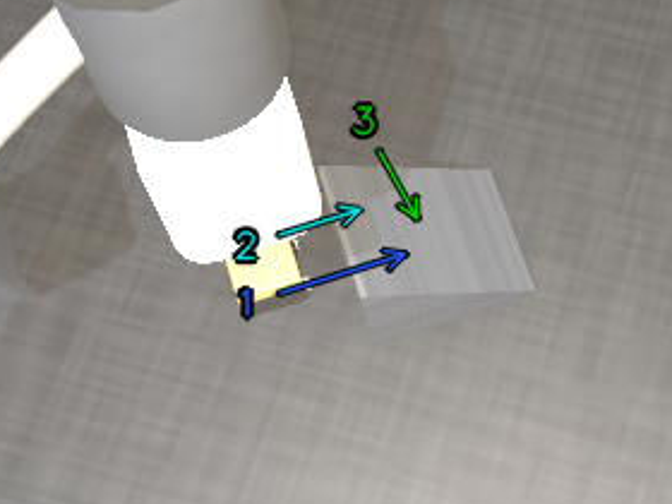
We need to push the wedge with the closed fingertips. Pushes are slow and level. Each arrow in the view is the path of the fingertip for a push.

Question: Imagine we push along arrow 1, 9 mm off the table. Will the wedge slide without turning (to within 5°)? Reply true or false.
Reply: true
